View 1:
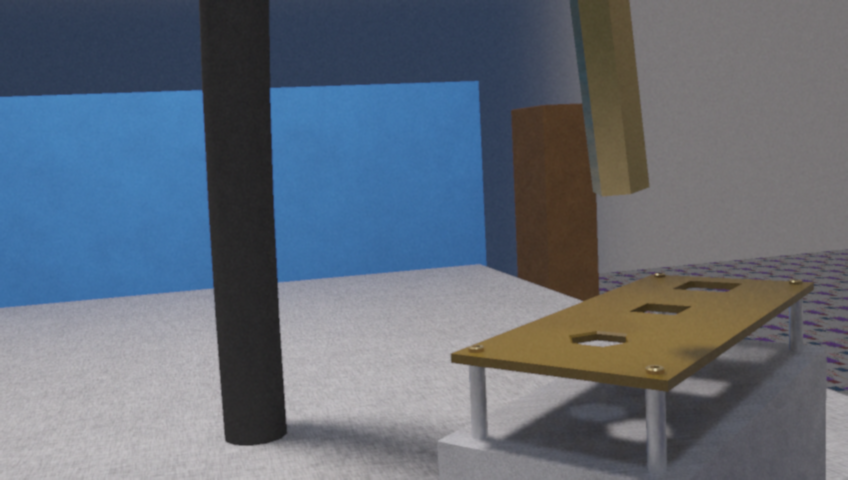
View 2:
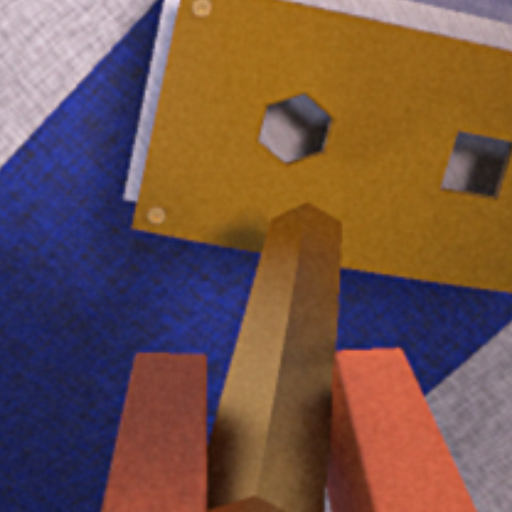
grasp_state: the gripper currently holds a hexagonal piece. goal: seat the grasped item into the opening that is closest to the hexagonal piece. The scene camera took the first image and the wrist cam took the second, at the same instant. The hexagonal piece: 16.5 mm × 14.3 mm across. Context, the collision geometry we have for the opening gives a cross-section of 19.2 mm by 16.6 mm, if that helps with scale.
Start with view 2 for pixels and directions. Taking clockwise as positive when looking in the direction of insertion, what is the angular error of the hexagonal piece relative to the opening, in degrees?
-12.1°
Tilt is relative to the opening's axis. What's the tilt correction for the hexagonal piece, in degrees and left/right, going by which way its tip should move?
8.3° left
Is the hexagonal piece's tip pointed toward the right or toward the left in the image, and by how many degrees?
Toward the right, 8.3°
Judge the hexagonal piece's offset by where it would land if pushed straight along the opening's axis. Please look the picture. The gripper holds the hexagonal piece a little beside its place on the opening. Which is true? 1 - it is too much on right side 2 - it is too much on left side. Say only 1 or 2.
2
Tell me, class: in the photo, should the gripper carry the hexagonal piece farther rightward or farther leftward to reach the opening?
It should carry it farther rightward.
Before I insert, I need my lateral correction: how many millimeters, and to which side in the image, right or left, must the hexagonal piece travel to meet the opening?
5 mm, right
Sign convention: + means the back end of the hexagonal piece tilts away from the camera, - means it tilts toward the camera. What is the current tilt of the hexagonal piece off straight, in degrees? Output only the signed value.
-5.9
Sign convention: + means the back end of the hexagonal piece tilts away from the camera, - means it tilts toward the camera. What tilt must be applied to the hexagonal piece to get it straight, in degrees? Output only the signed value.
+5.9
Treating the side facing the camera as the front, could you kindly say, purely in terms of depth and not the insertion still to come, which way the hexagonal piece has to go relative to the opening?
Toward the front
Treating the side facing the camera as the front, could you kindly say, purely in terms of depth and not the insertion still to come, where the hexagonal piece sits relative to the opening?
Behind it
